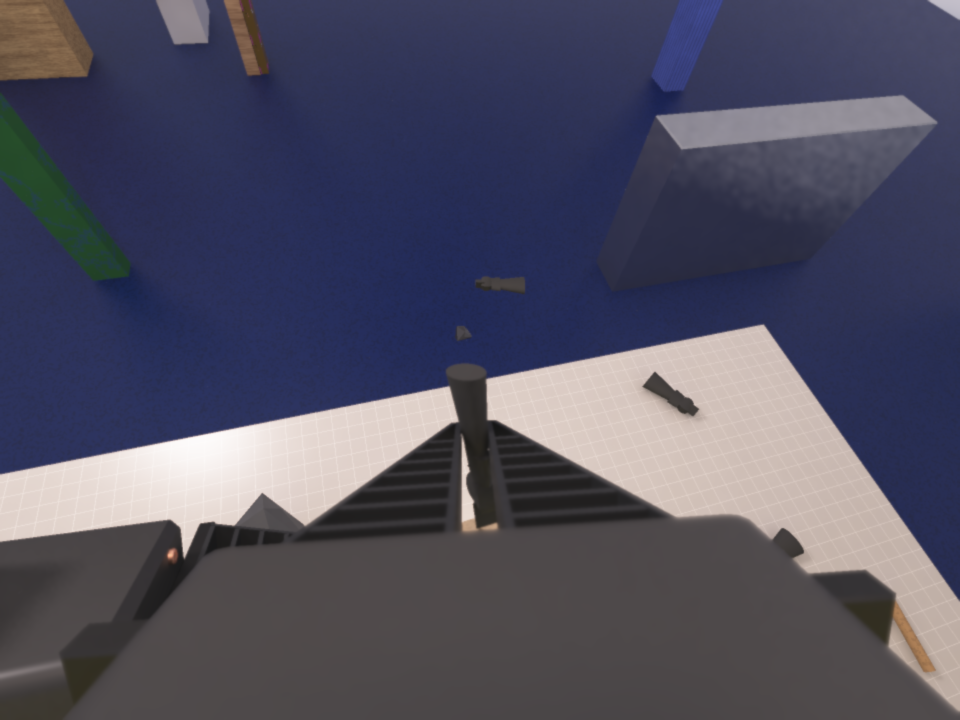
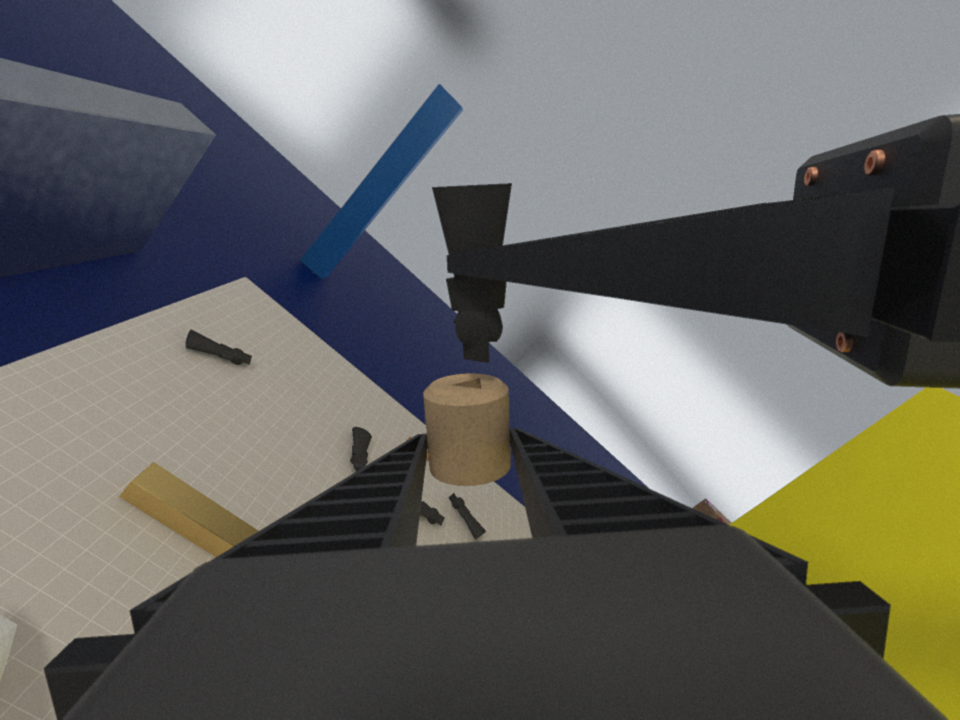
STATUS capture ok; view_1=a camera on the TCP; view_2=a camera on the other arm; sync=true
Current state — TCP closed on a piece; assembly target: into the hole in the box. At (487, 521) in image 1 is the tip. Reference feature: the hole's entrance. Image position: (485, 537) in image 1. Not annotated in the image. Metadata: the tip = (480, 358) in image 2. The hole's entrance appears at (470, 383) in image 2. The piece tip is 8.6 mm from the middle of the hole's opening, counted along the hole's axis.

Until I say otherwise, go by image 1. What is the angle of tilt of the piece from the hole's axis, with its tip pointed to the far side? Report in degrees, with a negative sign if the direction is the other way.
1

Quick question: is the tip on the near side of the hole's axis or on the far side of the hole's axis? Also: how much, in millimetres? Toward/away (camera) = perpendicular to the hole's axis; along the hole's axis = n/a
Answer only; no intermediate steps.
3.8 mm to the near side
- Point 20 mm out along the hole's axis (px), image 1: (482, 485)
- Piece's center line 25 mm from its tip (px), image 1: (477, 454)
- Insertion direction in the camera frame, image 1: [0.05, 0.98, 0.21]
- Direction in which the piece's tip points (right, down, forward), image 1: [0.13, 0.96, 0.23]
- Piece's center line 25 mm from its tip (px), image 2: (476, 283)
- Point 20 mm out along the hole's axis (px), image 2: (467, 325)
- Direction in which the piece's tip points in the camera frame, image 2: [0.05, 0.94, 0.35]
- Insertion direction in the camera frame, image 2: [0.04, 0.96, 0.27]
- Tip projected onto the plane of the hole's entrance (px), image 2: (481, 383)
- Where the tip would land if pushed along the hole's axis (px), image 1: (488, 543)
